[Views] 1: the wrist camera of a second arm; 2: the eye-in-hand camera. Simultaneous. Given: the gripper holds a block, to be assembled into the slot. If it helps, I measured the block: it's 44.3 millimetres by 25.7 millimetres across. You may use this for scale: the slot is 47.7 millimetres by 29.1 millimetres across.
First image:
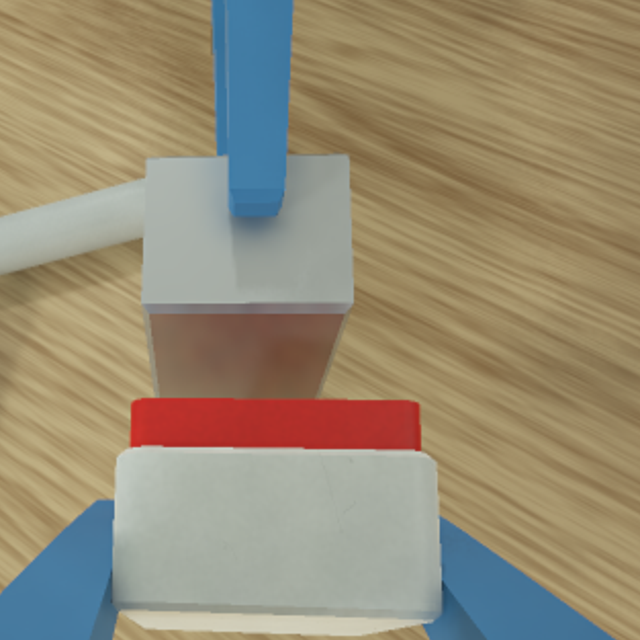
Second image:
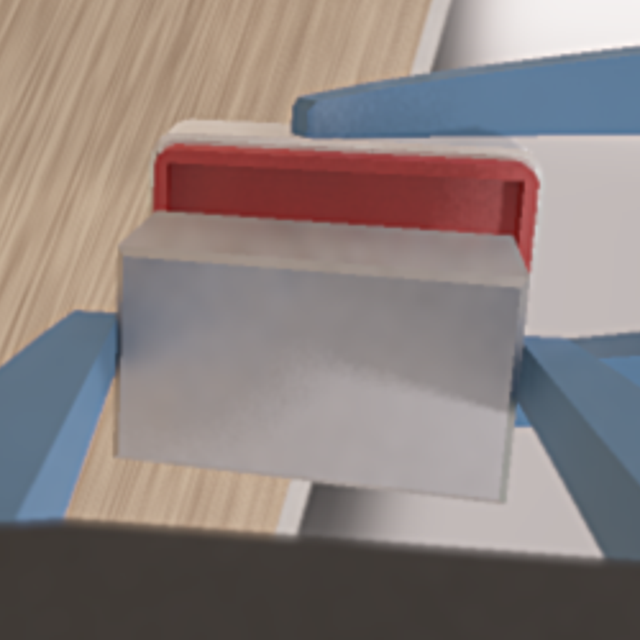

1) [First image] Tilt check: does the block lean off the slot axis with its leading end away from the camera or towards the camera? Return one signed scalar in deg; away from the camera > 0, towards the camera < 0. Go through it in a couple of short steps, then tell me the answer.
Leading end at (239, 377)
20 mm back along its center line: (239, 253)
If it were straight, that would be at (239, 249)
The difference has a component of 3.5 px away from the camera
At about 2.96 px/mm, that's 3.5 / 2.96 = 1.2 mm
Its back end leans asin(1.2 / 20) = 3° that way, so its leading end points towards the camera
Final answer: -3

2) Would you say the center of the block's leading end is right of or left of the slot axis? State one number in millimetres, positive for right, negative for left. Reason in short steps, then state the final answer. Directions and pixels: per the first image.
Leading end at (239, 377), slot at (260, 451)
Gap along the axis ≈ 11.4 mm
Pushed straight in, it lands at (238, 453)
Its miss has a component of 21.9 px left
Scale that way ≈ 7.15 px/mm
Offset = 21.9 / 7.15 = 3.1 mm
Final answer: -3.1

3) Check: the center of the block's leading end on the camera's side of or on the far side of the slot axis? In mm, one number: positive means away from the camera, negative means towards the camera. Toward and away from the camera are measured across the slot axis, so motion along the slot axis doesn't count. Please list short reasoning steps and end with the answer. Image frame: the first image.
The first image: leading end at (239, 377), slot at (260, 451)
The second image: leading end at (322, 319), slot at (334, 275)
Let g be the gap along the axis, d the offset away from the first image's camera, and s the offset to the right in the first image
s ≈ -3.1 mm
In the first image it looks 10.8 mm out along the axis: 0.97 g - 0.23 d = 10.8
In the second image it looks -1.7 mm across the axis (right is positive): -0.99 d + 0.12 s = -1.7
Solving: g = 11.5 mm, d = 1.3 mm
Final answer: 1.3
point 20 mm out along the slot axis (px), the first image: (260, 317)
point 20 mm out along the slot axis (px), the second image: (335, 316)
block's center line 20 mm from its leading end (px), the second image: (309, 369)
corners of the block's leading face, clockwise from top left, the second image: (163, 217), (502, 241), (484, 423), (158, 389)
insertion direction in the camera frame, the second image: [0.17, -0.22, 0.96]
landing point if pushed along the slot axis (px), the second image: (322, 295)
